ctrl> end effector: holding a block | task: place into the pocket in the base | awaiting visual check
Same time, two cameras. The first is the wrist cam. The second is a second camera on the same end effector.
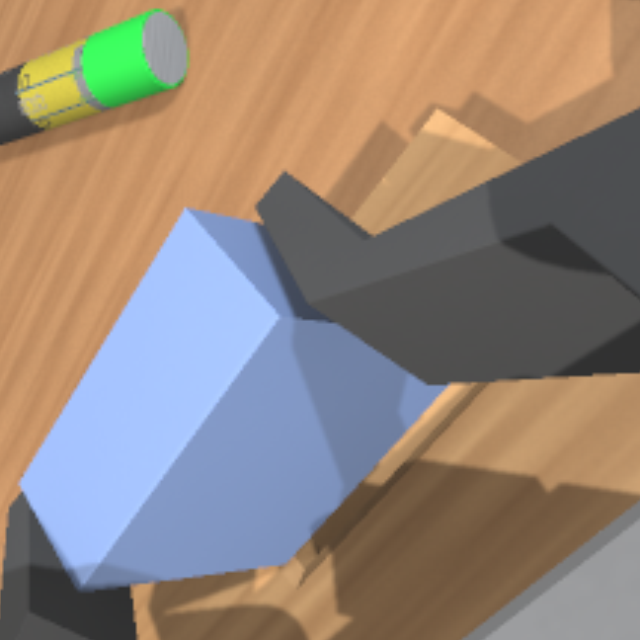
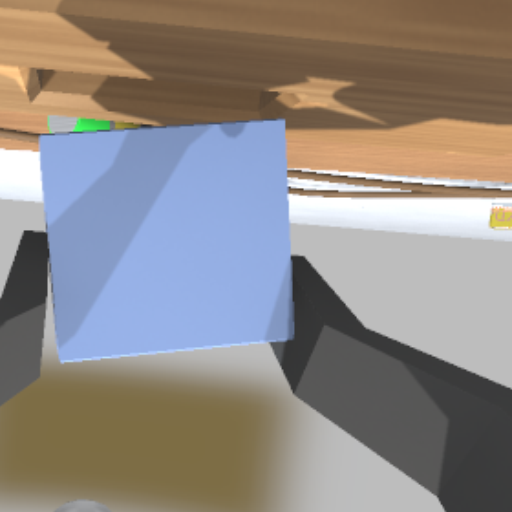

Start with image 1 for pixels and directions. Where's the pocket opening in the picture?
[352, 411]

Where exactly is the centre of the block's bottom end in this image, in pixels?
[339, 416]

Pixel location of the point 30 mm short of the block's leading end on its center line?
[164, 414]

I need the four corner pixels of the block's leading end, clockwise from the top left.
[397, 252], [490, 341], [287, 564], [223, 474]

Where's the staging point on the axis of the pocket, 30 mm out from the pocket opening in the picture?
[215, 370]

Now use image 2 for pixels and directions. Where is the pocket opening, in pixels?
[155, 99]

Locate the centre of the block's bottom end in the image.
[153, 135]

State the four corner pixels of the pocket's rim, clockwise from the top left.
[32, 71], [291, 97], [256, 122], [40, 101]

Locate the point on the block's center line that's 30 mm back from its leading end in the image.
[166, 313]

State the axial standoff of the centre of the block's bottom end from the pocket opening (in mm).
6.5 mm

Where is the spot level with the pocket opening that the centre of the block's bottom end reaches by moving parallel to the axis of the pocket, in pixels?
[157, 95]

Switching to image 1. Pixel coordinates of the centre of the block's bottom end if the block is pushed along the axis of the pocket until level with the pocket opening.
[364, 424]

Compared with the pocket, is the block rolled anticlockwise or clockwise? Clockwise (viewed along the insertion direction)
clockwise

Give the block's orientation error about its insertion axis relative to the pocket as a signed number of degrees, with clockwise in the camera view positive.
4.4°

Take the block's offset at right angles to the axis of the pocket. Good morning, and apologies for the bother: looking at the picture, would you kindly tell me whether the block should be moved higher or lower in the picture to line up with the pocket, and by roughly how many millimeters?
Higher, by 1.2 mm

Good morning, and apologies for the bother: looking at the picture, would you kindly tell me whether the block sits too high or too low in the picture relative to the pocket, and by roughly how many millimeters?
Too low, by 1.2 mm

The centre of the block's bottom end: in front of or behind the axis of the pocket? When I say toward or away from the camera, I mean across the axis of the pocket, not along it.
in front

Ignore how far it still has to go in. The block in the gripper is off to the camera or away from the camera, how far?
To the camera, 2.2 mm.

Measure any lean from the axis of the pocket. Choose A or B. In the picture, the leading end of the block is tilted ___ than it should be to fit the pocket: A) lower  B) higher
B

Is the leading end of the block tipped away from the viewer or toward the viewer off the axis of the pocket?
toward
